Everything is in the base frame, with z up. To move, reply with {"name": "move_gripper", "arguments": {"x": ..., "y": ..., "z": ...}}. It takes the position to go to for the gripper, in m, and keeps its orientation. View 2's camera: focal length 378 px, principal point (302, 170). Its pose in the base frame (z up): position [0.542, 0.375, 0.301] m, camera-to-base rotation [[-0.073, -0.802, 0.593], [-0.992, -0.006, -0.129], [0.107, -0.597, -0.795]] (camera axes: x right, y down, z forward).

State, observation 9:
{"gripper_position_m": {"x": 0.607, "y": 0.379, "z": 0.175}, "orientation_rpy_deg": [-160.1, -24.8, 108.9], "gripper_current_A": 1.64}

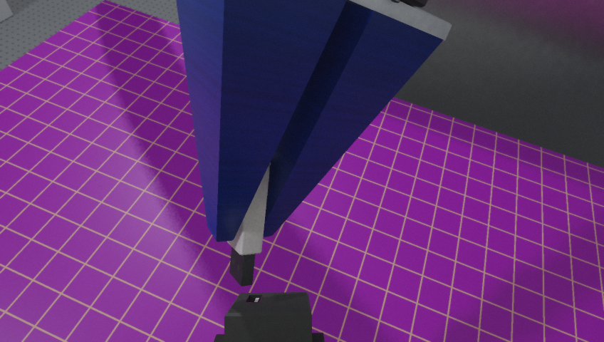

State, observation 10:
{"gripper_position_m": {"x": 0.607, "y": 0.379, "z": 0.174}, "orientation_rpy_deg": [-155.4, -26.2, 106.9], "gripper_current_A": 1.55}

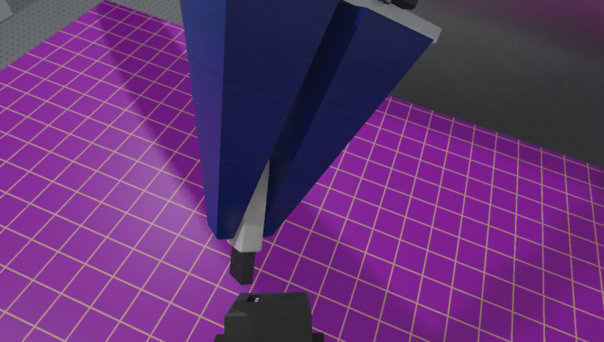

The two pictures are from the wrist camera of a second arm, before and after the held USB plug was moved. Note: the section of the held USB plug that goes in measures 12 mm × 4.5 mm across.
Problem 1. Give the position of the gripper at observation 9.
{"x": 0.607, "y": 0.379, "z": 0.175}
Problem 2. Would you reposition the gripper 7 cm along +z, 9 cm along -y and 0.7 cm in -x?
{"name": "move_gripper", "arguments": {"x": 0.600, "y": 0.289, "z": 0.244}}
